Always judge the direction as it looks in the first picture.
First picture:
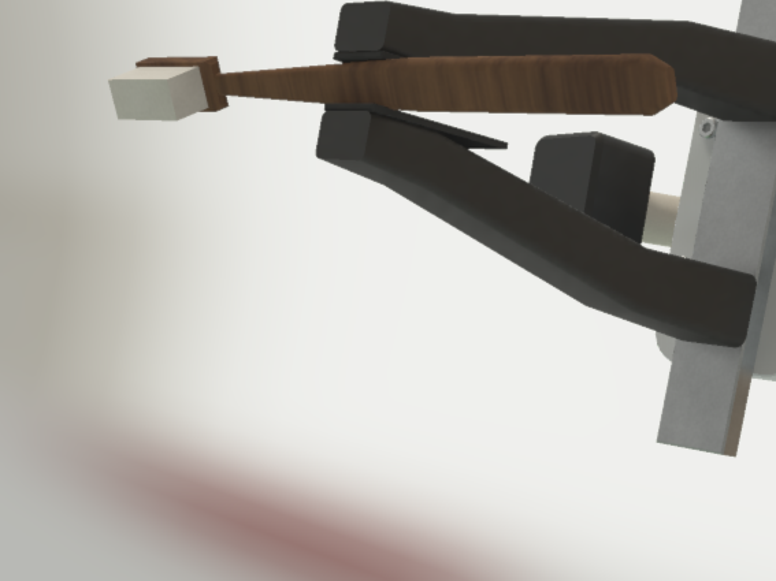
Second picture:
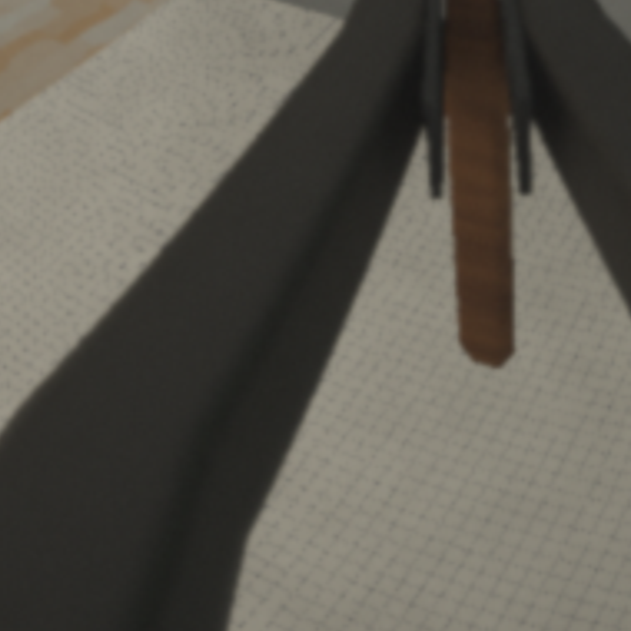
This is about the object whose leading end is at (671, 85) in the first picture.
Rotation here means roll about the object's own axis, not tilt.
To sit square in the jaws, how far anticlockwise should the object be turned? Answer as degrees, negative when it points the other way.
-30
